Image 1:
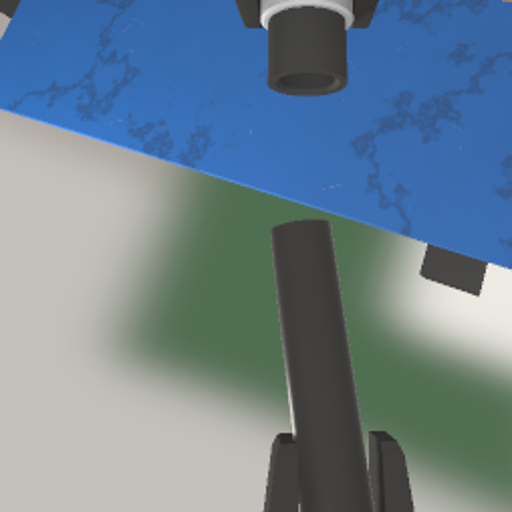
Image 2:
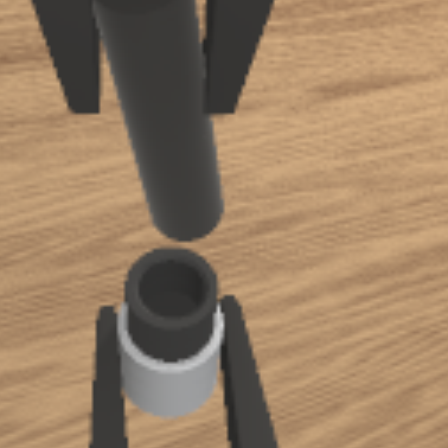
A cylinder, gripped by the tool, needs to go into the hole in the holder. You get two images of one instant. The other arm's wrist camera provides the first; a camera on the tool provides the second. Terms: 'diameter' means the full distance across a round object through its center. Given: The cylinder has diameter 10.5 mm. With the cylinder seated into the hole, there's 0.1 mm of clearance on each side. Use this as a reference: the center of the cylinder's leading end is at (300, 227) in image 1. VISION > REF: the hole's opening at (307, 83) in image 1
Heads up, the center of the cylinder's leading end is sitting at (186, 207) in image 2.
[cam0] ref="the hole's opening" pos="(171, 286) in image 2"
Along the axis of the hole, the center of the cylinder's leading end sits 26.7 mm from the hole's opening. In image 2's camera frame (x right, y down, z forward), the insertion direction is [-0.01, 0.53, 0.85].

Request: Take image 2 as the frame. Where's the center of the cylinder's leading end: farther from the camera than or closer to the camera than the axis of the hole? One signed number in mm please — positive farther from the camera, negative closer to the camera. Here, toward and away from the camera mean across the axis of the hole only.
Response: -2
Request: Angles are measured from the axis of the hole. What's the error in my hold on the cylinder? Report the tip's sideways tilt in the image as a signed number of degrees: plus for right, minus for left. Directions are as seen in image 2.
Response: 6°
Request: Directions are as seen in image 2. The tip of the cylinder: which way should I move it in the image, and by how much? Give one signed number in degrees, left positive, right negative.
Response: 6°
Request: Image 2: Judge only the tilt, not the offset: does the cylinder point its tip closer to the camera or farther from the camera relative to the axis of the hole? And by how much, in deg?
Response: Farther, 7 degrees
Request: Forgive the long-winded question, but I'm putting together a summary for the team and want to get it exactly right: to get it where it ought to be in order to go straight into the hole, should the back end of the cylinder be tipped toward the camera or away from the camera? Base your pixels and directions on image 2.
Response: Away
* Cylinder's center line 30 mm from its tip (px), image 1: (326, 426)
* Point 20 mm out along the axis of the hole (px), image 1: (308, 190)
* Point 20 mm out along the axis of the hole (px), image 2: (173, 221)
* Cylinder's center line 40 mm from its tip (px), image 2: (154, 51)
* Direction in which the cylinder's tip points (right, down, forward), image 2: [0.11, 0.42, 0.90]
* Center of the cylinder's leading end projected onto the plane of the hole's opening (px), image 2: (181, 297)
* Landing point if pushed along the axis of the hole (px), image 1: (299, 80)
